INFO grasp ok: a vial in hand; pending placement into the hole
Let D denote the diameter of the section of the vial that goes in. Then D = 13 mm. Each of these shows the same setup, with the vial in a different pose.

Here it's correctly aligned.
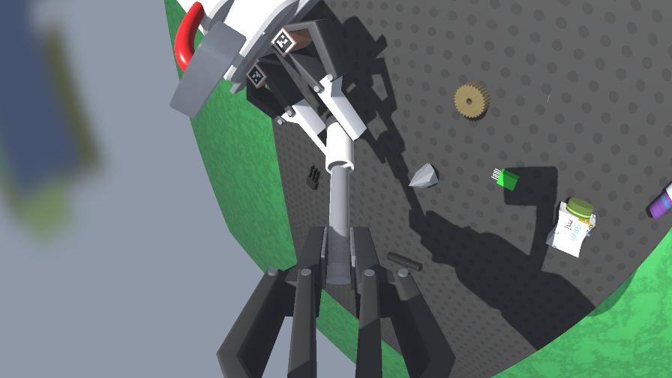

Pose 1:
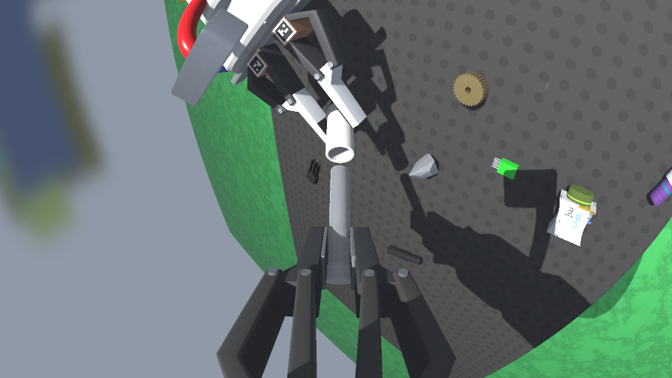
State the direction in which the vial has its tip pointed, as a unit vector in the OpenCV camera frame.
[0.02, -0.86, 0.52]

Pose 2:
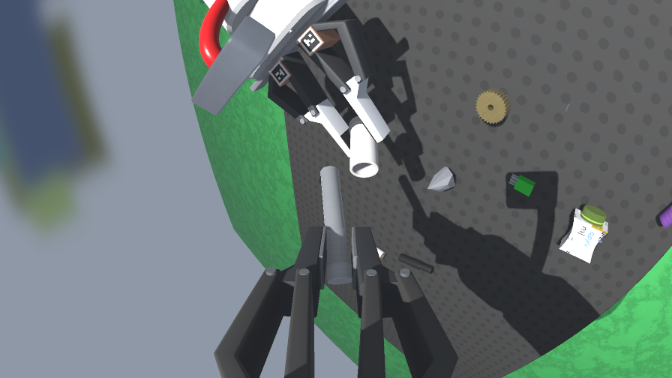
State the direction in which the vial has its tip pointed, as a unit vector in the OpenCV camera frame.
[-0.09, -0.84, 0.53]

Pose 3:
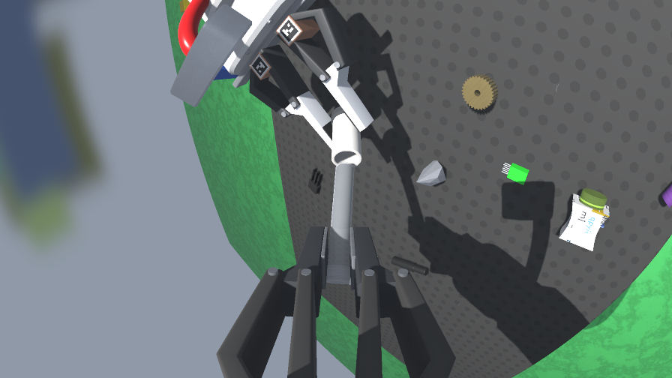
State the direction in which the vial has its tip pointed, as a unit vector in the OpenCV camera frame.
[0.07, -0.90, 0.43]

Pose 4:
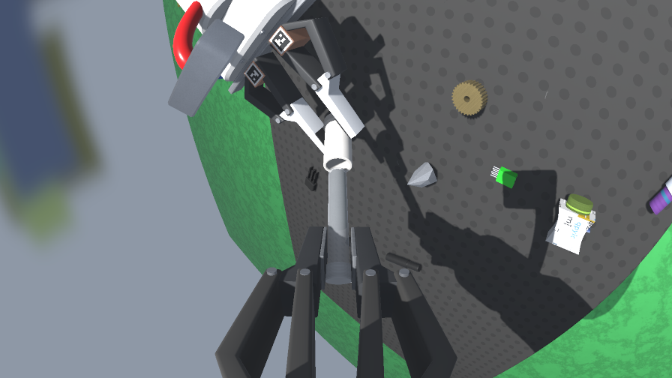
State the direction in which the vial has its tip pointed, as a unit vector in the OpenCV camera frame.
[0.00, -0.83, 0.56]

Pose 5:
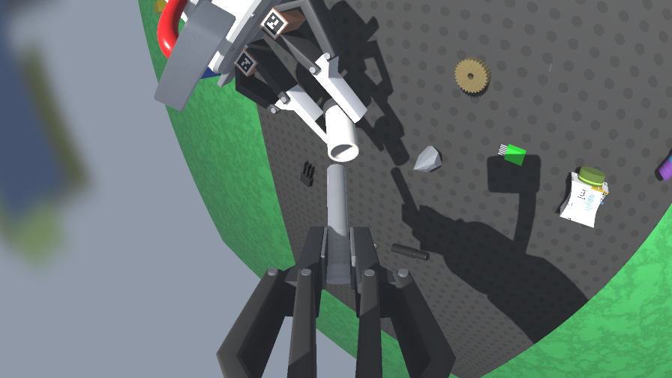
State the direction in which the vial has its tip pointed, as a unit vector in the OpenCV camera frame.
[-0.02, -0.87, 0.49]

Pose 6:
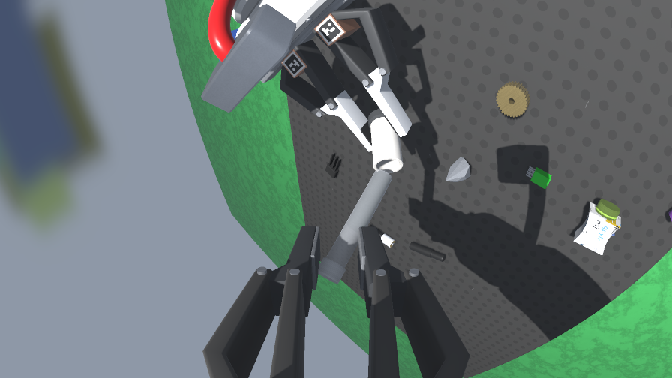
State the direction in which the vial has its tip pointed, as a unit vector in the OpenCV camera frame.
[0.49, -0.79, 0.38]

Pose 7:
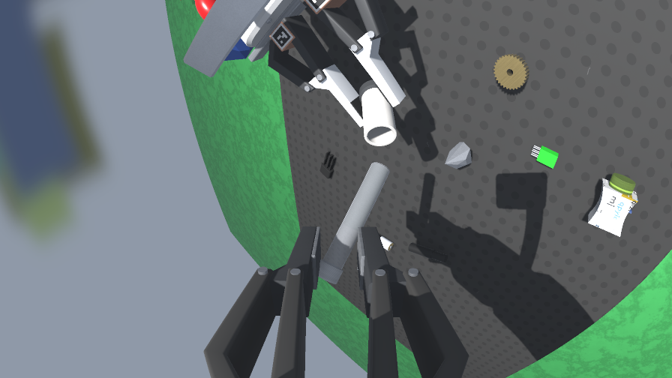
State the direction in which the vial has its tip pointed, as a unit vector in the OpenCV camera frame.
[0.45, -0.87, 0.18]
